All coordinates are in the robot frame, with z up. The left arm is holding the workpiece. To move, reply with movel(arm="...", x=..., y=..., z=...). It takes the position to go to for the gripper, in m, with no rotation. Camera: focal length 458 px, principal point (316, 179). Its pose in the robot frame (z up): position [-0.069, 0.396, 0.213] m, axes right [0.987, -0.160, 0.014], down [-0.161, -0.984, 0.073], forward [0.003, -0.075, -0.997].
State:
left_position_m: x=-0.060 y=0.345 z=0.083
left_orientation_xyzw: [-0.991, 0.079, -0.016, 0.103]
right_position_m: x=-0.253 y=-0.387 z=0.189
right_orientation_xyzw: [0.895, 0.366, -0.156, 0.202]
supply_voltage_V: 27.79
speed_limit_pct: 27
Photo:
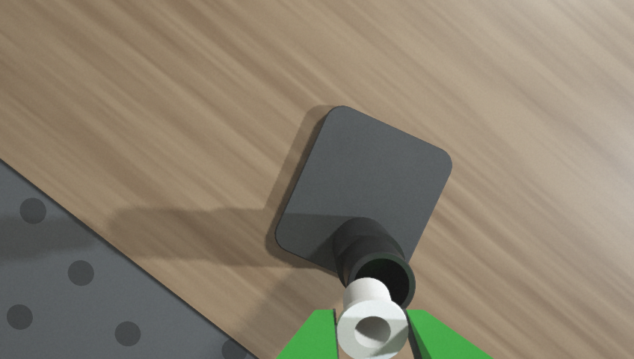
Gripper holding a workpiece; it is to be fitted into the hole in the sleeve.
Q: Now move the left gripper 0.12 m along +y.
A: movel(arm="left", x=-0.060, y=0.465, z=0.083)

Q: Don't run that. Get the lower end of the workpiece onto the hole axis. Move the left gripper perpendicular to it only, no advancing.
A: movel(arm="left", x=-0.054, y=0.346, z=0.083)
